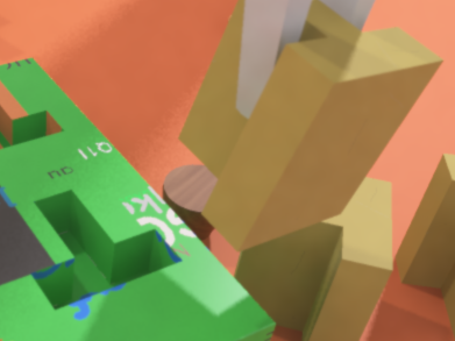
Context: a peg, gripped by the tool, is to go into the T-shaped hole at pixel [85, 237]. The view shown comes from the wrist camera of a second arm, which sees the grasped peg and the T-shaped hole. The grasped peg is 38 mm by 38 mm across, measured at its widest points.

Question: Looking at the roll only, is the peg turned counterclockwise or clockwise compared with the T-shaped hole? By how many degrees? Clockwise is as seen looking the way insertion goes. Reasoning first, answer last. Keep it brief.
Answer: Across its bottom, its midline runs from [194, 134] to [292, 232]
Matched to the T-shaped hole, that would run from [199, 133] to [287, 233]
So it's rolled about 5° counterclockwise
Answer: counterclockwise, 5 degrees
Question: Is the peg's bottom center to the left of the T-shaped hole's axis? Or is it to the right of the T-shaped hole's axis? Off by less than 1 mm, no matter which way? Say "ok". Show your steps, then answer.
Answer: Bottom at [240, 181], T-shaped hole at [85, 237]
Gap along the axis ≈ 24.7 mm
Pushed straight in, it lands at [223, 250]
Its miss has a component of 138.6 px right
Scale that way ≈ 3.66 px/mm
Offset = 138.6 / 3.66 = 37.9 mm
Answer: right
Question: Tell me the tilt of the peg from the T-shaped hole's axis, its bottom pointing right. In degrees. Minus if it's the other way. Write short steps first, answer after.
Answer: Bottom at [240, 181]
30 mm back along its center line: [292, 82]
If it were straight, that would be at [266, 78]
The difference has a component of 27.6 px right
At about 4.51 px/mm, that's 27.6 / 4.51 = 6.1 mm
Its rear end leans asin(6.1 / 30) = 12° that way, so its bottom points left
Answer: -12
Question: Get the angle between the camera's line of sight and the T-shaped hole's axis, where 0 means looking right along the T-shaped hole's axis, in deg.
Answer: 46 degrees
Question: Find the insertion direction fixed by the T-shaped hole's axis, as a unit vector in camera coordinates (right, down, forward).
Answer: [-0.05, 0.73, 0.68]
